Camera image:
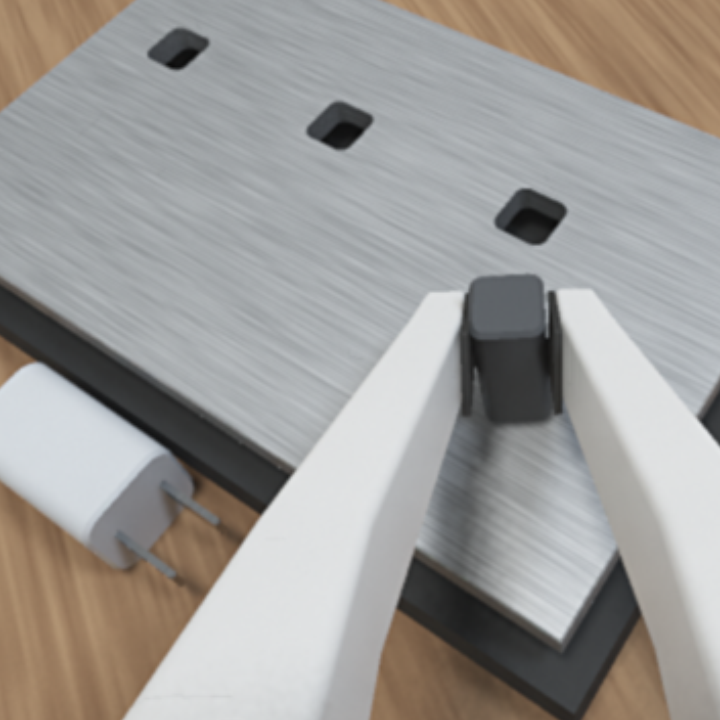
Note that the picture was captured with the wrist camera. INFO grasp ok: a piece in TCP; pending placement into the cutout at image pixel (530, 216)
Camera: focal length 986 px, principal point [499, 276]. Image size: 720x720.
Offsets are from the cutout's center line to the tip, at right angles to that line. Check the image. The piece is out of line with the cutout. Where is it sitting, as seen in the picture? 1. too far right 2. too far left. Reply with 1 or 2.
2
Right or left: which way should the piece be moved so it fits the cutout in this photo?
right
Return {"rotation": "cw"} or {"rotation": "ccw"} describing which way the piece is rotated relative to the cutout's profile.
{"rotation": "ccw"}
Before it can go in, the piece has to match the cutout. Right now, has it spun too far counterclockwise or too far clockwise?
counterclockwise
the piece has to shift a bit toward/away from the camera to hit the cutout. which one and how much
away, 43.6 mm
